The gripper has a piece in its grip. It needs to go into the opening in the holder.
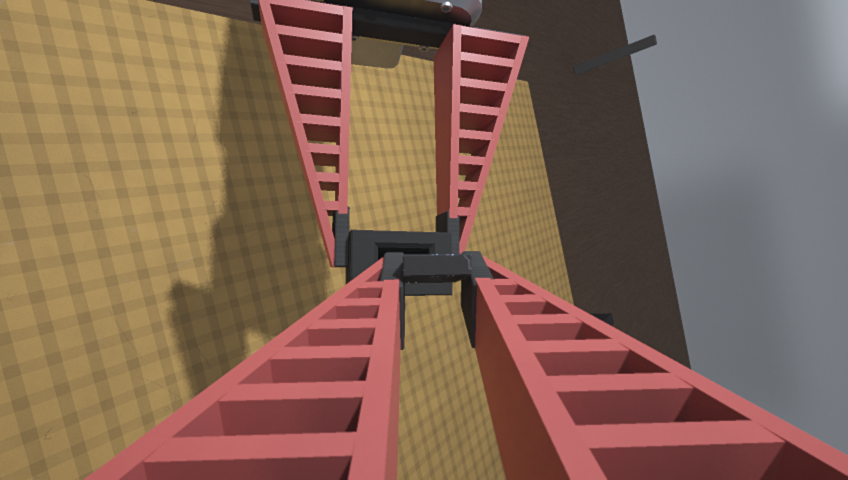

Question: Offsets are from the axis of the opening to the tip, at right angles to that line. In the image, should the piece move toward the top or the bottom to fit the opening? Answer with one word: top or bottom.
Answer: top
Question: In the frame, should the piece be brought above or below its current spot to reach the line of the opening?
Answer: Above
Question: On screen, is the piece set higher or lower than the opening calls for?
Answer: lower
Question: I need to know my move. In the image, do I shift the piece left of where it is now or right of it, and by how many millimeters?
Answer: Left of it, 2 mm
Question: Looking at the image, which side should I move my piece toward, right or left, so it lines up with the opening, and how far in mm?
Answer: Left, 2 mm
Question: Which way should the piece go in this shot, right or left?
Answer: It should go left.
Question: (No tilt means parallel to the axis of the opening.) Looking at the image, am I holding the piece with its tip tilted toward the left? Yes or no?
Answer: No
